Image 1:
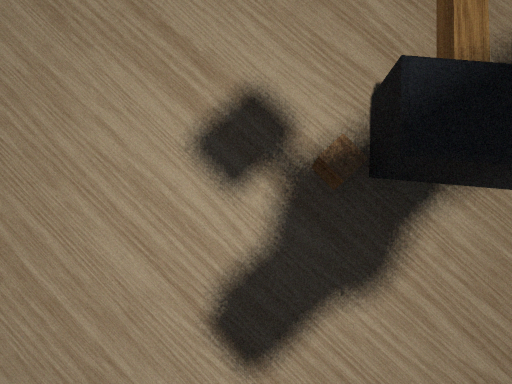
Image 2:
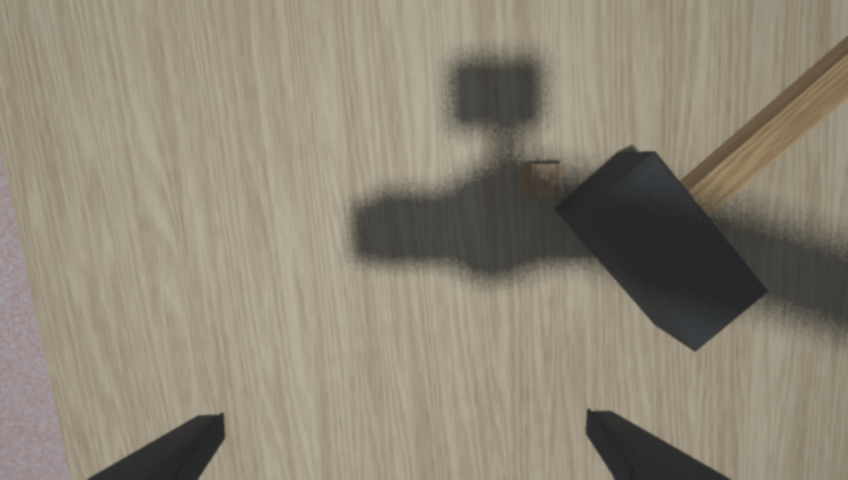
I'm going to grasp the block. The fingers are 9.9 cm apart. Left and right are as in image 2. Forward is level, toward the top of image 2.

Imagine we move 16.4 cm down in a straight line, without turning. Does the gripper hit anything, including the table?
No
